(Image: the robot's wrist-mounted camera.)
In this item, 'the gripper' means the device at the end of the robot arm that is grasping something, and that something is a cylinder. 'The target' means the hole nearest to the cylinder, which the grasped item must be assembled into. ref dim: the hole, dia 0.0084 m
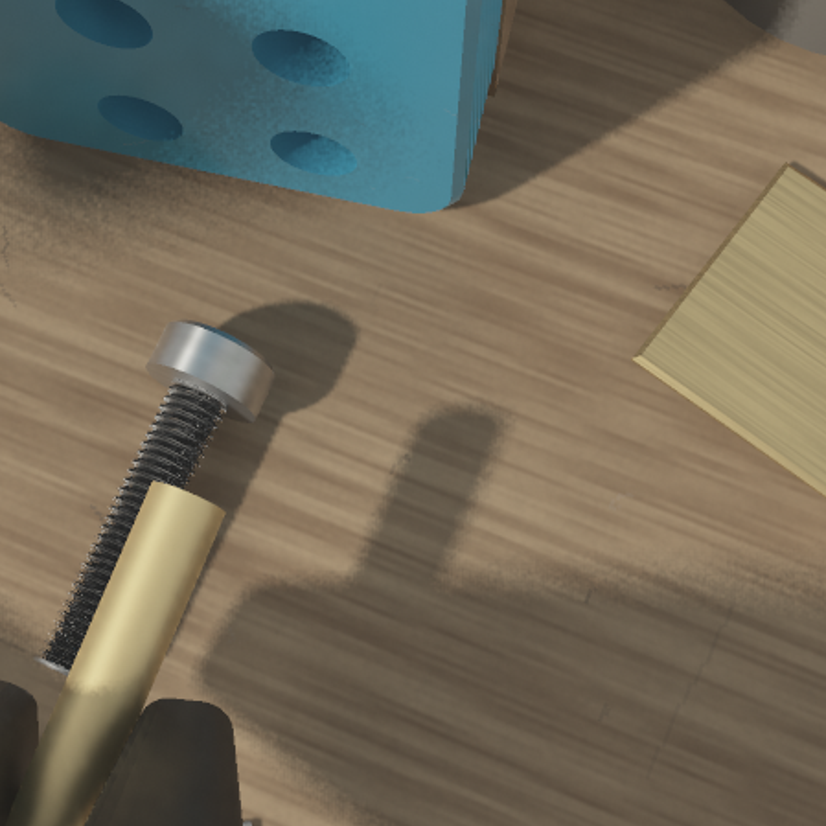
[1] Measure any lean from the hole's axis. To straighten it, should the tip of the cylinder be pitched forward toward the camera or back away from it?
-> The tip should be pitched back away from the camera.
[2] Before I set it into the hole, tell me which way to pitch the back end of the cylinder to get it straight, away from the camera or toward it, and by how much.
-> Toward the camera by 3°
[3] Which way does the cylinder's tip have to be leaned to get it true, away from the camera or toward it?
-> Away
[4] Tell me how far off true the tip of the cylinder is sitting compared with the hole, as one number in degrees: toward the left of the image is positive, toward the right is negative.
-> -8°
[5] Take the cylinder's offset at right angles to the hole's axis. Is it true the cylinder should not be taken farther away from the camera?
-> Yes
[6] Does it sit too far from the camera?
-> Yes.
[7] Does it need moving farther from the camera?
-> No.
